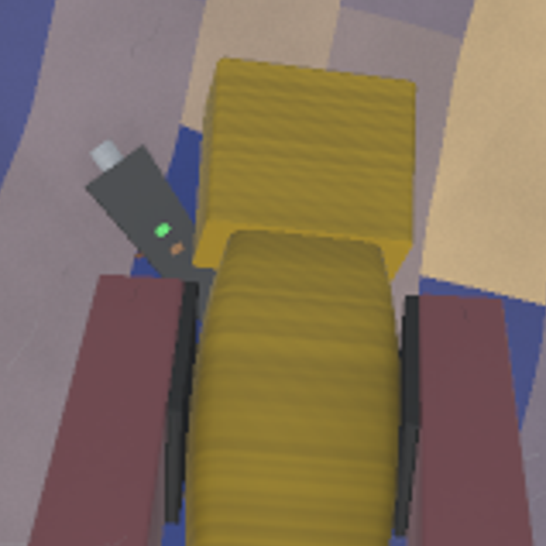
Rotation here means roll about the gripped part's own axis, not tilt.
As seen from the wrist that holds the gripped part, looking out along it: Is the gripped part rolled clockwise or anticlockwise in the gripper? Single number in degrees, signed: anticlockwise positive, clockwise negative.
-8
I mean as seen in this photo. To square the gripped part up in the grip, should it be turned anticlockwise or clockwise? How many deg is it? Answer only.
anticlockwise, 8 degrees
